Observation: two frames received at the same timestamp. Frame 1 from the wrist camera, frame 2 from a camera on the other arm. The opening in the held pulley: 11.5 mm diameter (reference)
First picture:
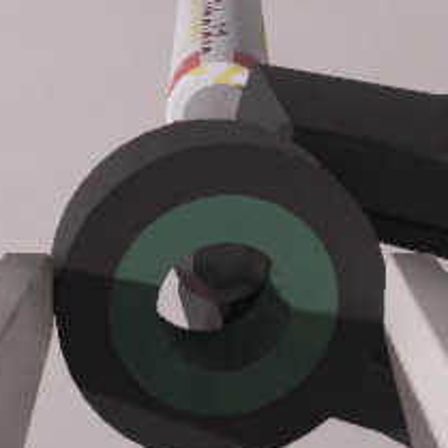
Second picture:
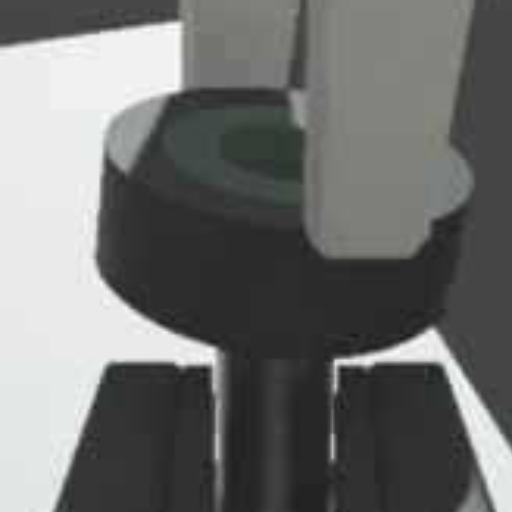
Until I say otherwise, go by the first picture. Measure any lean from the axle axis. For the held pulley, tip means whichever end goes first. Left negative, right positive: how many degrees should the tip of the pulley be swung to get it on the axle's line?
9°
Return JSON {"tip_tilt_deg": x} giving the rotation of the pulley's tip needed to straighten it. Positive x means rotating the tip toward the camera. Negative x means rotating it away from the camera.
{"tip_tilt_deg": 5}
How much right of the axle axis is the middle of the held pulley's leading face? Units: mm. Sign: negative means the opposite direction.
-2
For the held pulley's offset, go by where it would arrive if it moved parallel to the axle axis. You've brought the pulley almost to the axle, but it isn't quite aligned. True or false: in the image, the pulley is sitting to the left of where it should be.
True
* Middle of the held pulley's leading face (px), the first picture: (205,270)
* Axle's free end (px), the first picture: (222,263)
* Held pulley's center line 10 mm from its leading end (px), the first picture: (223,305)
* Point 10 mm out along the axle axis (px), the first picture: (222,306)
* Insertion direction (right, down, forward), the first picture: [0.00, -0.39, 0.92]
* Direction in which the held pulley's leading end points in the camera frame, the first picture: [-0.16, -0.31, 0.94]
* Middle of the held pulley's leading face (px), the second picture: (272,276)
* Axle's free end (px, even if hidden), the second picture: (274,313)
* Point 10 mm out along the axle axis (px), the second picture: (274,190)
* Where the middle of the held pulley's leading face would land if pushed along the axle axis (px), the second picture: (272,306)
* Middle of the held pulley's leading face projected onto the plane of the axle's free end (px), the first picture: (205,260)
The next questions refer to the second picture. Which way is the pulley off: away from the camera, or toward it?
away
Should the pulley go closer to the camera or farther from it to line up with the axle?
Closer
